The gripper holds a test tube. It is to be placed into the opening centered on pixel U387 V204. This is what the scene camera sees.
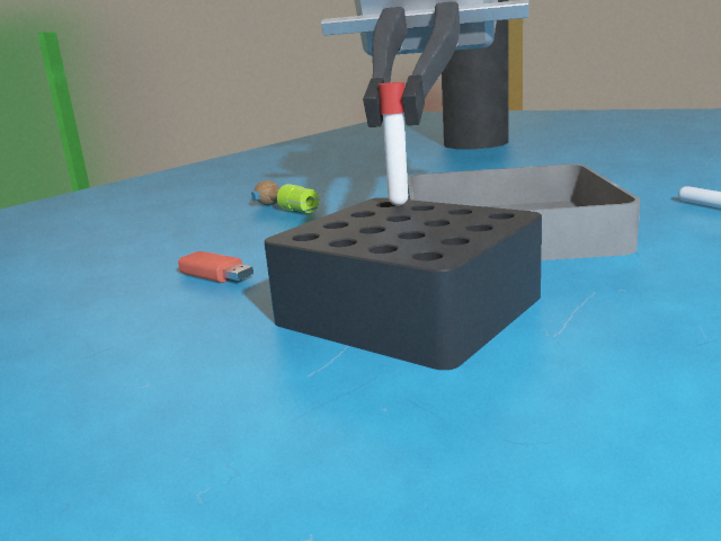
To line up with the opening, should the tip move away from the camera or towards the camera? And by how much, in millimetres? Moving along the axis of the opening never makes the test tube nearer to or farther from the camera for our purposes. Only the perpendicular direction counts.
Hard to tell from this view: somewhere between 2 mm towards and 9 mm away. I'd look again from closer, or from another side.
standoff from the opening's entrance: 0 mm
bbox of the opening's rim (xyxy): [376, 201, 399, 207]
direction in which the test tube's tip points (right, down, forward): [0.08, 0.94, 0.33]
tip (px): (398, 205)
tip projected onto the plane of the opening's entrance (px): (398, 206)
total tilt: 0 degrees
